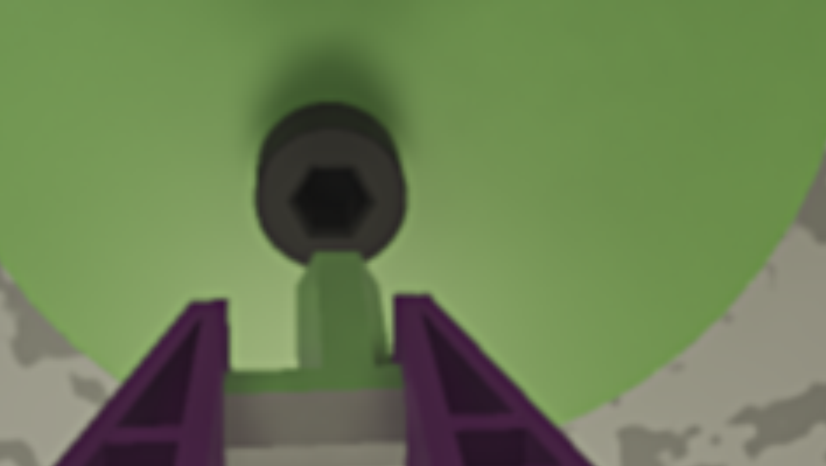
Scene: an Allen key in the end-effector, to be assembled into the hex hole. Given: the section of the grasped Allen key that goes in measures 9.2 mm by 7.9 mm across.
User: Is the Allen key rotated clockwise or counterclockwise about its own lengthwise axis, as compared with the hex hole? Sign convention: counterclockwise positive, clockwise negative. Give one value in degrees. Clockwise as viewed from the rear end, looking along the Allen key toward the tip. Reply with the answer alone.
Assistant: 3
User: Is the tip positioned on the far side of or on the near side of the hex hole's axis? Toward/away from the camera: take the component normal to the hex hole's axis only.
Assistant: Far side
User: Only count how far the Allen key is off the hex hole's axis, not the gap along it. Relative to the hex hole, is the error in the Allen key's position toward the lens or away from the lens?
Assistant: Away from the lens
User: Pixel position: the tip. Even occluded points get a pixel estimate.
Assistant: (336,284)
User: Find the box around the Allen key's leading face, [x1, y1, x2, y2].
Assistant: [302, 254, 370, 313]
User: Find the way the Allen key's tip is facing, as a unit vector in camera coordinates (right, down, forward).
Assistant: [-0.09, -0.33, 0.94]
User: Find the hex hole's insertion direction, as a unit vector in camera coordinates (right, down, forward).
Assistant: [-0.09, -0.33, 0.94]
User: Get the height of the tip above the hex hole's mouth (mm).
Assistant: 24 mm
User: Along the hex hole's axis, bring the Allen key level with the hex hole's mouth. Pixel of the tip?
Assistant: (330,211)
